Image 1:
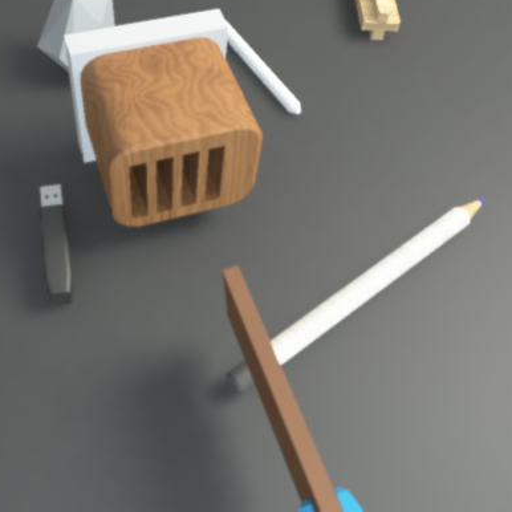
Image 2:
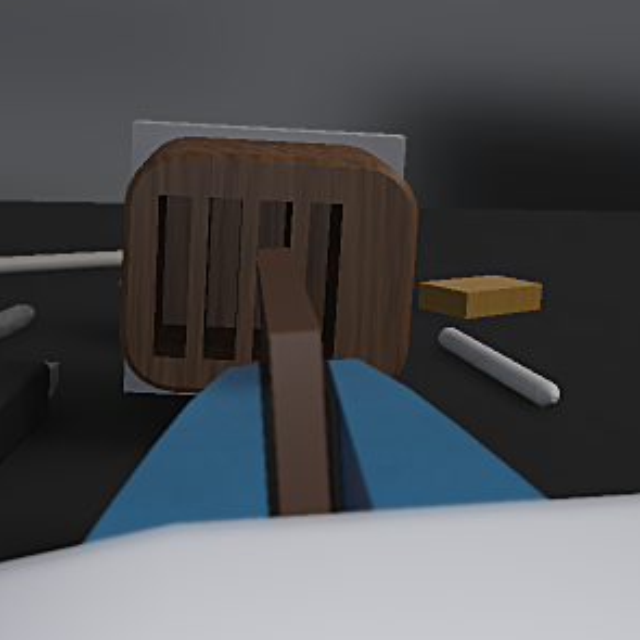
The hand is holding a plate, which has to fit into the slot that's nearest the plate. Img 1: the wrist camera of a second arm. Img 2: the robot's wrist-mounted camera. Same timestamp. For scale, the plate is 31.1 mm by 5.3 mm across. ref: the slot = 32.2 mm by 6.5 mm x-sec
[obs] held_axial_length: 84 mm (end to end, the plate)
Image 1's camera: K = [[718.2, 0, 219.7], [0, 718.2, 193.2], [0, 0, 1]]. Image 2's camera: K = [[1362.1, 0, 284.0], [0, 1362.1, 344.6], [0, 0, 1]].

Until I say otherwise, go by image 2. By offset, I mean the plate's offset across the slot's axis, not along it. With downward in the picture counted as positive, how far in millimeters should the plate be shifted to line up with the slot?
-2 mm
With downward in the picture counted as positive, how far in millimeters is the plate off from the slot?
+2 mm
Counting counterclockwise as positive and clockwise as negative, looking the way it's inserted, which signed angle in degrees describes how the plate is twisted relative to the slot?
7°
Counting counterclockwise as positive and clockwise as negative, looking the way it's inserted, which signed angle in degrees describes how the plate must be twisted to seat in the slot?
-7°
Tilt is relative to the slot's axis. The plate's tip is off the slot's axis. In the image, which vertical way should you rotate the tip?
Up
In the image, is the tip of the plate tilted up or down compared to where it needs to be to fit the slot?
down
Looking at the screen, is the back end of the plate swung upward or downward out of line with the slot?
upward
